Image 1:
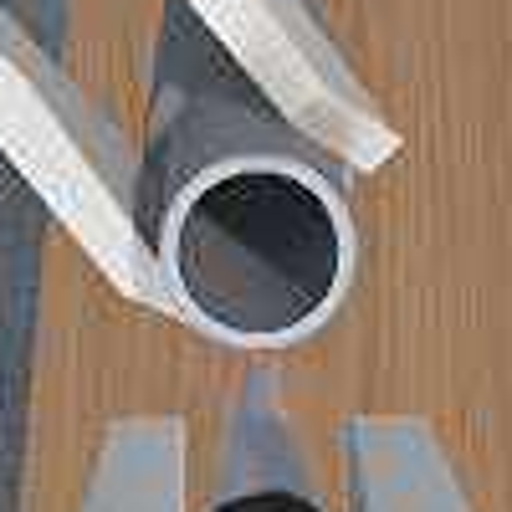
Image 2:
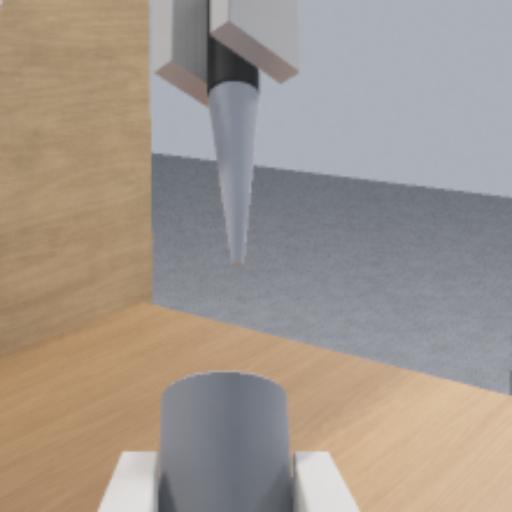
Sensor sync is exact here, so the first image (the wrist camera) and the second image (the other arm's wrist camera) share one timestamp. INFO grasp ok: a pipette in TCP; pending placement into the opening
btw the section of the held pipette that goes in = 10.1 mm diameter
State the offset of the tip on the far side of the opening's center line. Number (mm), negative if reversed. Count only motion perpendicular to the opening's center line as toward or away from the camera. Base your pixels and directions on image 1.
3.1
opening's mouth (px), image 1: [258, 252]
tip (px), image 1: [255, 371]
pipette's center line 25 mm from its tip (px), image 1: [262, 491]
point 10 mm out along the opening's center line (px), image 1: [260, 284]
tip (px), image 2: [238, 264]
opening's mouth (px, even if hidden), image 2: [224, 396]
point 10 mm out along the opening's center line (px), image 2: [223, 335]
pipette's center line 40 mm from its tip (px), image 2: [233, 86]
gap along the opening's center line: 23.9 mm
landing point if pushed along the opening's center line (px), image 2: [241, 400]
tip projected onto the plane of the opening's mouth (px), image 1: [250, 284]
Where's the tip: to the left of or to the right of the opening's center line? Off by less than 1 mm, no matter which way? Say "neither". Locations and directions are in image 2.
right
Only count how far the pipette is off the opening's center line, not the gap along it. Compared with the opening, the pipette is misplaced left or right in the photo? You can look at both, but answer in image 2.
Right
